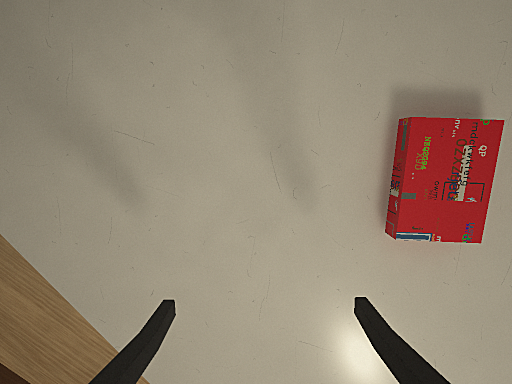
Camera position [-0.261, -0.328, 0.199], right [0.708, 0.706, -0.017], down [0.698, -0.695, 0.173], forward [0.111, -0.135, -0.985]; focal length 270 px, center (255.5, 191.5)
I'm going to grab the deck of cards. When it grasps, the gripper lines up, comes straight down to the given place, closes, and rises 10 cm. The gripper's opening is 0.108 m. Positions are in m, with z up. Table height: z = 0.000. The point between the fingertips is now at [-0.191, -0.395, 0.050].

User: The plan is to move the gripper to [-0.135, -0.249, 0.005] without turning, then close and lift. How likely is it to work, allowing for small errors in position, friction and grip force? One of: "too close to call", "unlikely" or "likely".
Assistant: likely

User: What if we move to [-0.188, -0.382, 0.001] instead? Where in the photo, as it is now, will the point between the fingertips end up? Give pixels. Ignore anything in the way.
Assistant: [277, 262]

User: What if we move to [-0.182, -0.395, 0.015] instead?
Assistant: [272, 286]

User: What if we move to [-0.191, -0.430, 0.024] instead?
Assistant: [229, 315]

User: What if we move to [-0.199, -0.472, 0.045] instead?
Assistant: [171, 369]

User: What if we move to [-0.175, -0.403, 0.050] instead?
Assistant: [272, 331]

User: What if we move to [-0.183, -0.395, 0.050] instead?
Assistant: [273, 315]

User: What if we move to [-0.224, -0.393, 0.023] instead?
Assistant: [231, 250]

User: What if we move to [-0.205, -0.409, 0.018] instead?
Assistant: [235, 280]
